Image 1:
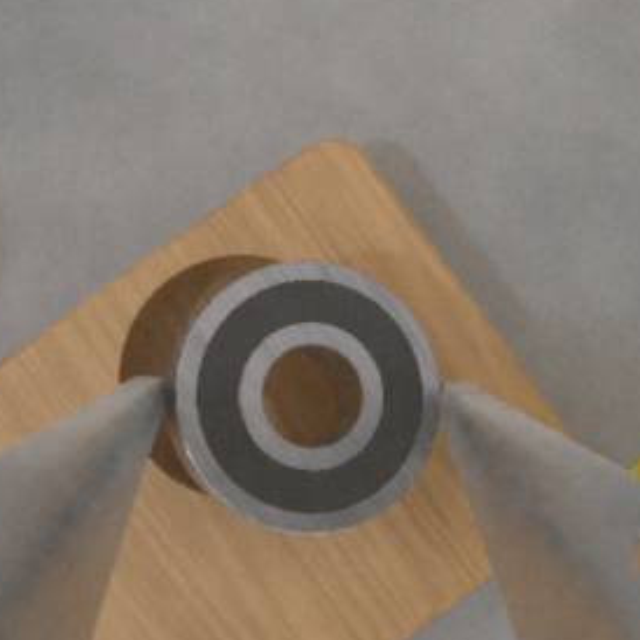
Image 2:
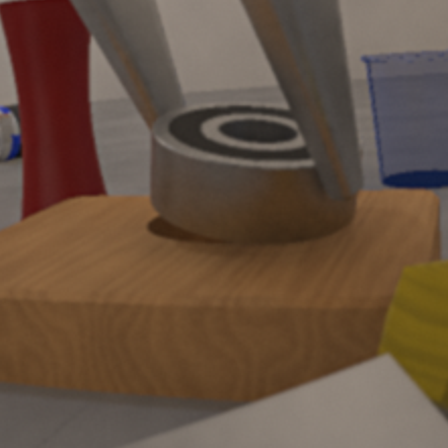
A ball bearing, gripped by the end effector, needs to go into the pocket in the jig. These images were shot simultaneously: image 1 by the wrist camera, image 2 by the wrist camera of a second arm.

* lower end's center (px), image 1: (290, 399)
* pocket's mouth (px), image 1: (241, 376)
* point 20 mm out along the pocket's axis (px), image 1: (235, 368)
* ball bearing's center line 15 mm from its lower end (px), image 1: (311, 396)
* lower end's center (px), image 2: (253, 199)
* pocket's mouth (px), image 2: (244, 217)
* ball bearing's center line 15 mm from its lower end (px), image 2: (257, 136)
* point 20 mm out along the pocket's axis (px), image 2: (238, 134)
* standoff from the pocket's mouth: 6.2 mm
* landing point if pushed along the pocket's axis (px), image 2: (255, 226)
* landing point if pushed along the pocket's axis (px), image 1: (290, 400)
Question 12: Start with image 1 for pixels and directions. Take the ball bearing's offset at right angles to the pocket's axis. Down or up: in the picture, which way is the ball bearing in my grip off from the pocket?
down
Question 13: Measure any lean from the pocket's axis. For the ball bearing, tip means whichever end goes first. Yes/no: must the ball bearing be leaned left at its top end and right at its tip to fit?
yes
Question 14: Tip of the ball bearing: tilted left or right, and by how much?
Left by 13°
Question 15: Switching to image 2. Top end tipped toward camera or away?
toward
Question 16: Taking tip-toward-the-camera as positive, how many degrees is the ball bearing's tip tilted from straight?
-11 degrees
